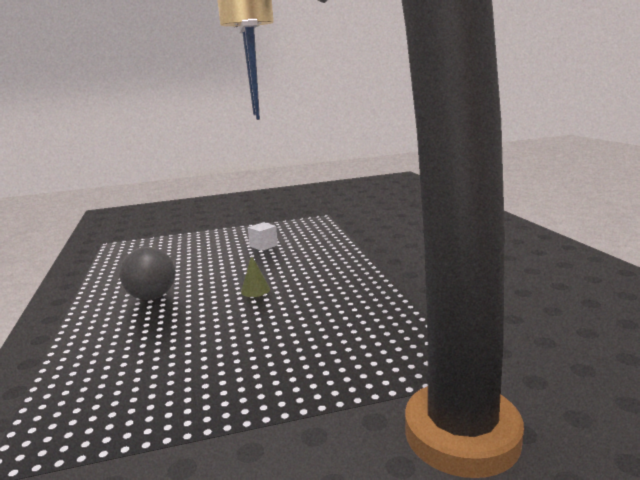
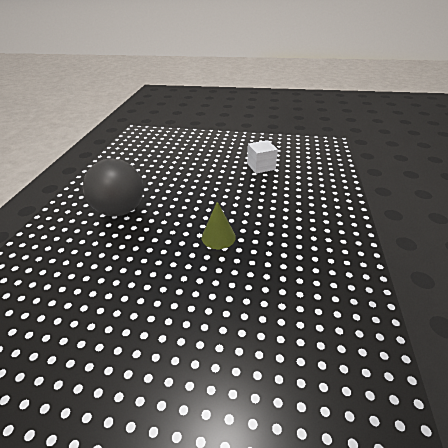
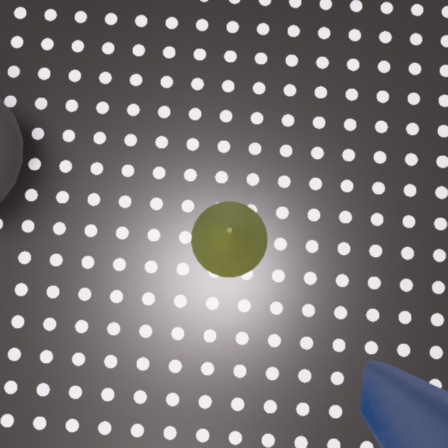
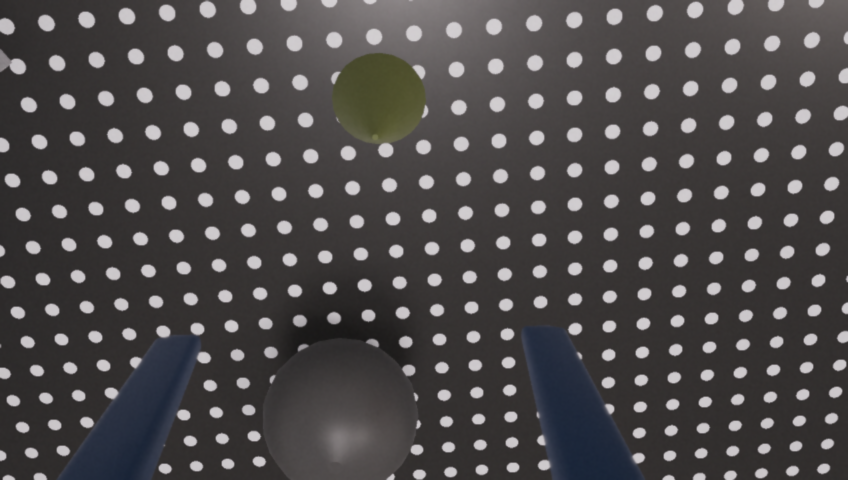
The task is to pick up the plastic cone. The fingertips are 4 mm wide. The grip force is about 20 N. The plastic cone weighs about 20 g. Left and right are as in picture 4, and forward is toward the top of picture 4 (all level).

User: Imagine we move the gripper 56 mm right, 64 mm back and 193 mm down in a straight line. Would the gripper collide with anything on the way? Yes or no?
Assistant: No
